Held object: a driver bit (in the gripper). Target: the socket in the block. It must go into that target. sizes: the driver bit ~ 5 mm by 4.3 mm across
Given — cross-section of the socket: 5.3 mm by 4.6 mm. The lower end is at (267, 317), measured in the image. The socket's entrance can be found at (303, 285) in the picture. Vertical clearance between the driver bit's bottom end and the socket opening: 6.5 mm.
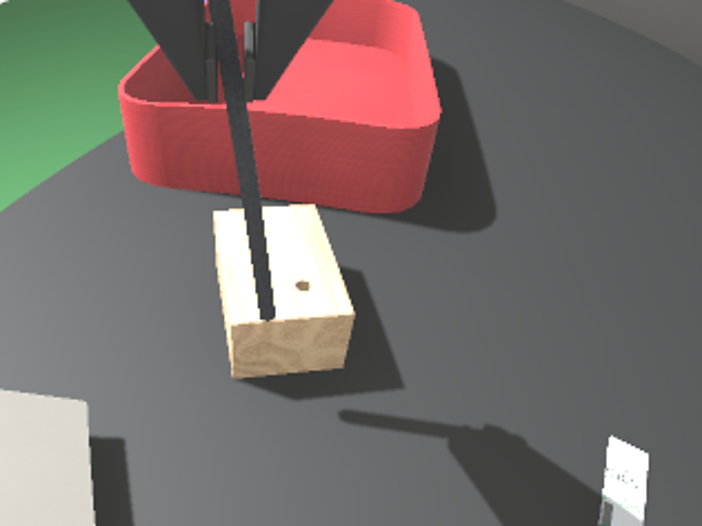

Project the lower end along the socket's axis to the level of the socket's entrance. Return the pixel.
(267, 332)
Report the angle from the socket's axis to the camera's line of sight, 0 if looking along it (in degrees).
46.1 degrees
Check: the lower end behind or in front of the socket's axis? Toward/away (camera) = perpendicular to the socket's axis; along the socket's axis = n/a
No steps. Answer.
In front
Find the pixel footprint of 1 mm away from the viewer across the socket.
2.3
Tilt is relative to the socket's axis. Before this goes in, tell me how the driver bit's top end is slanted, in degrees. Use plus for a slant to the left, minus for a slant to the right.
+8.6°
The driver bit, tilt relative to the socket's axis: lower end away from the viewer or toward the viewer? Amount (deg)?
Toward, 11.4 degrees
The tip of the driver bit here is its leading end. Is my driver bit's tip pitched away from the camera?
No.
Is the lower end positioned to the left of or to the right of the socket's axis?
Left
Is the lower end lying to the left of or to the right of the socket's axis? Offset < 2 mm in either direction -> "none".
Left
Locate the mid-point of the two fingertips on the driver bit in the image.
(230, 84)
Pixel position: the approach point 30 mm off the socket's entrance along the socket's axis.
(311, 204)
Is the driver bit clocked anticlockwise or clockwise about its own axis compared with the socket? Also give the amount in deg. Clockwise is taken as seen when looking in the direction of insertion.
Can't tell exactly from this view: probably between 43.0 degrees clockwise and 2.0 degrees anticlockwise. I'd look again from closer, or from another side.
